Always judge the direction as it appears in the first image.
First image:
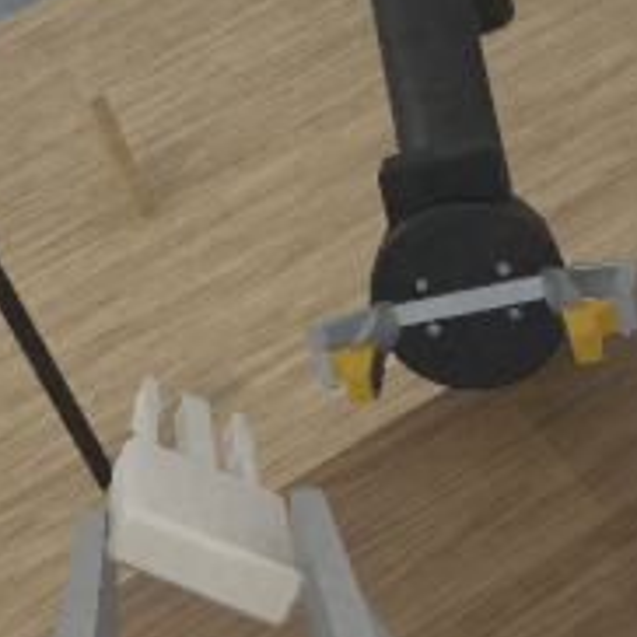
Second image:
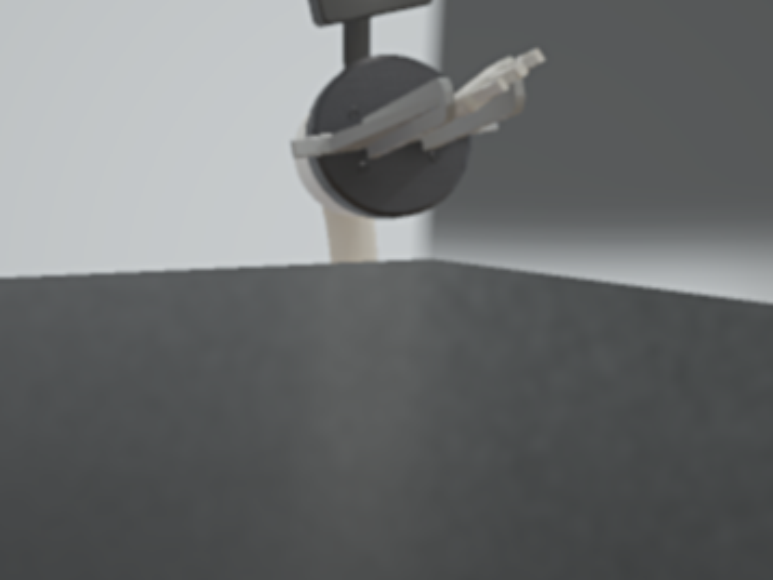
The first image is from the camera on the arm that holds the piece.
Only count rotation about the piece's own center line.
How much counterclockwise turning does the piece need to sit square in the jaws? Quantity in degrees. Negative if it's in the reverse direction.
29
